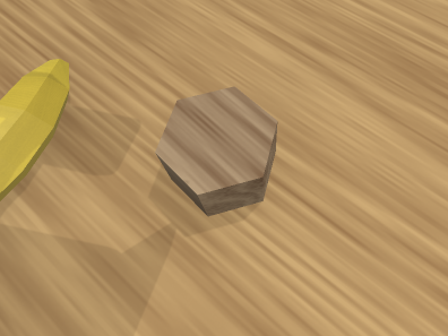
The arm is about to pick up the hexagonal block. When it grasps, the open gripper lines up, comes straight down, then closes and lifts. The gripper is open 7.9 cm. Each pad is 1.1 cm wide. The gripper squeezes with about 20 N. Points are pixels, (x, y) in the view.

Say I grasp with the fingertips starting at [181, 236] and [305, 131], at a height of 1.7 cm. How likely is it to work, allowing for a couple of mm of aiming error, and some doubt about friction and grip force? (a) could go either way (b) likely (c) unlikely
a
